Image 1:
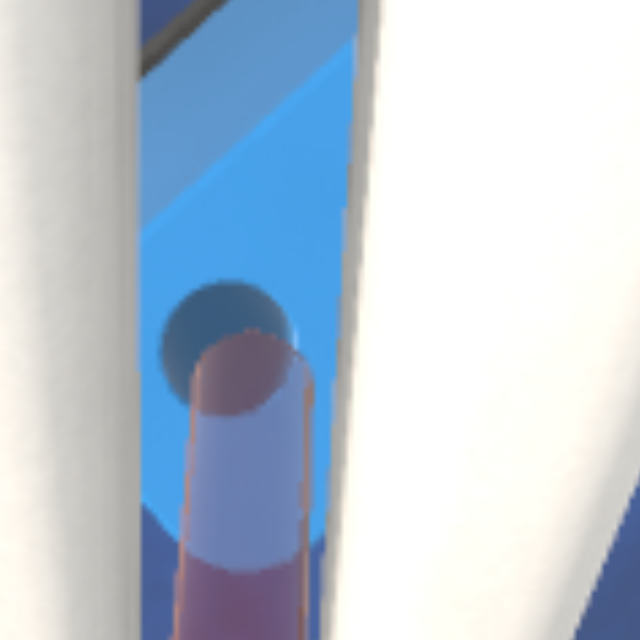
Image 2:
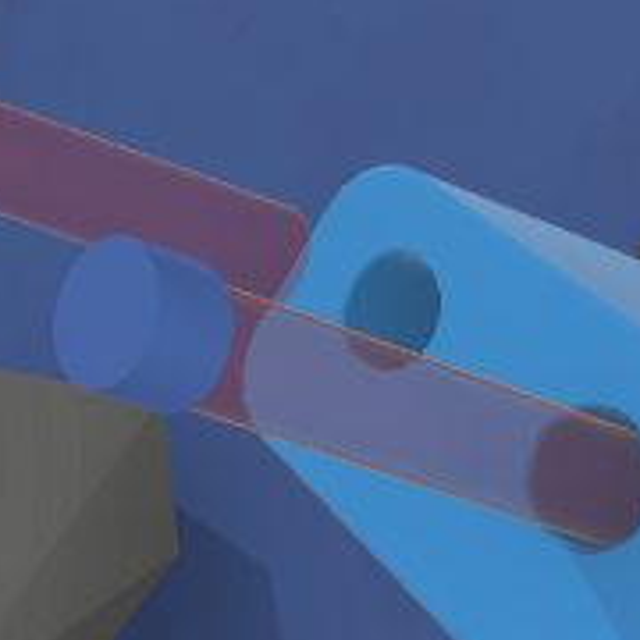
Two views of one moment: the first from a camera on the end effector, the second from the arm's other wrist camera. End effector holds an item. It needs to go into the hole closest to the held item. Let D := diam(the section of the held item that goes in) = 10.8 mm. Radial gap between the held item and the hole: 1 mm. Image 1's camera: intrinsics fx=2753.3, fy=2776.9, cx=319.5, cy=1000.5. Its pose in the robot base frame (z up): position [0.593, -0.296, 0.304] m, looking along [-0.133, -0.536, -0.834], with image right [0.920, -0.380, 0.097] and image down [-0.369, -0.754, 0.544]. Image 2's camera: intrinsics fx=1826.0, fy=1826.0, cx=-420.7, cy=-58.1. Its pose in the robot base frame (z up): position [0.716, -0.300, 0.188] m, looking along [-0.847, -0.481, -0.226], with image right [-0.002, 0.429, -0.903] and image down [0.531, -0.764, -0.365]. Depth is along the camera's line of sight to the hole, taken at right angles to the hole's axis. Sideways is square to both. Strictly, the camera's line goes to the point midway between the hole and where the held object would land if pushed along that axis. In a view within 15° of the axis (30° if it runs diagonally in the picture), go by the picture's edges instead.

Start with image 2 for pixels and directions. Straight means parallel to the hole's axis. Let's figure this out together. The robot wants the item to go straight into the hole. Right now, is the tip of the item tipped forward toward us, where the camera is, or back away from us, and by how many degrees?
Forward toward us, 18 degrees.
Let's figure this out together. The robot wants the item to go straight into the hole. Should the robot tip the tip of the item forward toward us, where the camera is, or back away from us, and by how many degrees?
Back away from us, 18 degrees.
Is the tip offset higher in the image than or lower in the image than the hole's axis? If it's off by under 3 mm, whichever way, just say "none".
none
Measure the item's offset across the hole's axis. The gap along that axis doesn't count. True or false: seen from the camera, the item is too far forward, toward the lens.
True
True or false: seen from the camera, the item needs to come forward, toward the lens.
False
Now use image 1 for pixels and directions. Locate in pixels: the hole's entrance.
(229, 350)
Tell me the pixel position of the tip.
(253, 379)
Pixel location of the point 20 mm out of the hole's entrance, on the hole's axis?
(260, 416)
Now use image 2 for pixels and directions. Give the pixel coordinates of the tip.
(286, 260)
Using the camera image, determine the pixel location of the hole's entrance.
(388, 311)
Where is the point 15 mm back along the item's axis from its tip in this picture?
(148, 211)
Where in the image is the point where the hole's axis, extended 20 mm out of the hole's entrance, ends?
(242, 257)
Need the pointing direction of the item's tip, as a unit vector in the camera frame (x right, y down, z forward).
[0.94, 0.34, 0.00]
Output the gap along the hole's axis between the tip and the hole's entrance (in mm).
16
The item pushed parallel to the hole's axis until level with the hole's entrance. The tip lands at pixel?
(405, 304)
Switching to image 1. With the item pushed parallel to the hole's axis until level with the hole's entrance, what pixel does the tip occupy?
(228, 327)
